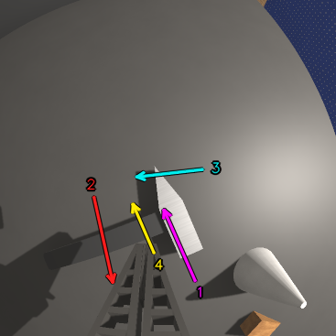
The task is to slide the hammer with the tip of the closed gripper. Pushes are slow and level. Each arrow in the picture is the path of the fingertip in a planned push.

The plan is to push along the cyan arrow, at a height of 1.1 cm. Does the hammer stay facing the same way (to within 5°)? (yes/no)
no
